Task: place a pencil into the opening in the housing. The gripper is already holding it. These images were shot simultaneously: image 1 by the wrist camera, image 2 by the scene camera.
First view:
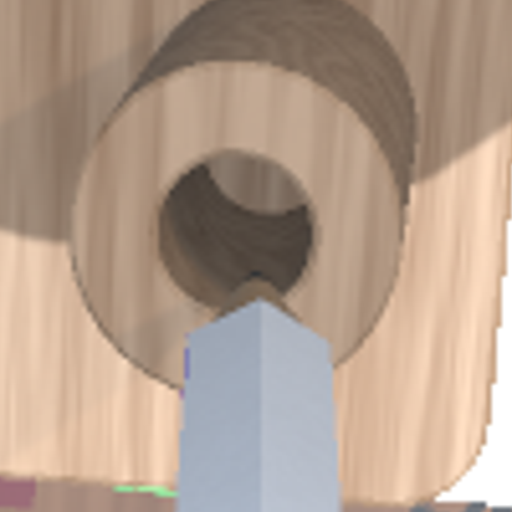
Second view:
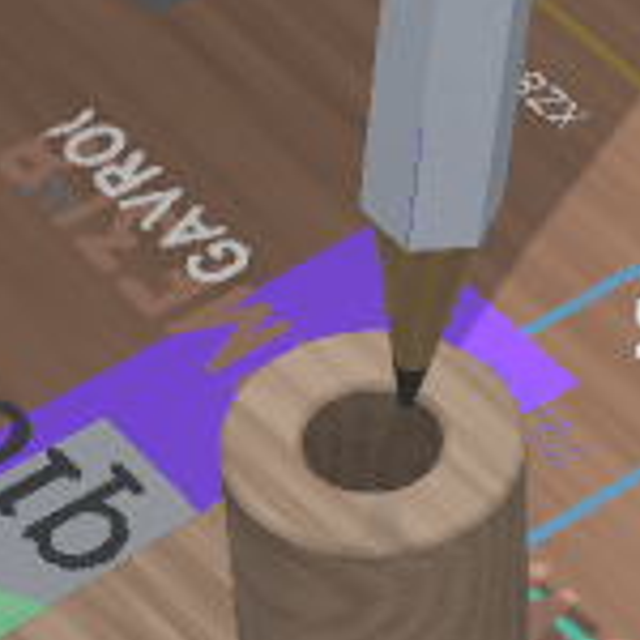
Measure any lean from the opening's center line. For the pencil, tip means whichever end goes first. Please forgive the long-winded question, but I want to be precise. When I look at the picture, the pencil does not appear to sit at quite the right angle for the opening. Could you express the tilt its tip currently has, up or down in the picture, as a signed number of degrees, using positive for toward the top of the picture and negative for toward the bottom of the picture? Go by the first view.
+5.8°
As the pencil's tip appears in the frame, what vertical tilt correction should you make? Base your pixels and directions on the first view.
Tip tilted down
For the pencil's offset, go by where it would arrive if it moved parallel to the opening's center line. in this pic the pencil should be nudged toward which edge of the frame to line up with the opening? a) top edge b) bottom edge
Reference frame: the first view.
a
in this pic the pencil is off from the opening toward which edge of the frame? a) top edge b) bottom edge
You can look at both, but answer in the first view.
b
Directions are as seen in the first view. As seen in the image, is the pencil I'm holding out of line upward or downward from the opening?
downward
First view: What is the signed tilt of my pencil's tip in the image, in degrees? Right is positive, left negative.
-3.8°
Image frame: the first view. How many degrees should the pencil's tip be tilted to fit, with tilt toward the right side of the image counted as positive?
3.8°
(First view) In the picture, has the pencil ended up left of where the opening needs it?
No
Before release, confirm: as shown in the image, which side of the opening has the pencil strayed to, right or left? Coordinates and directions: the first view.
Right
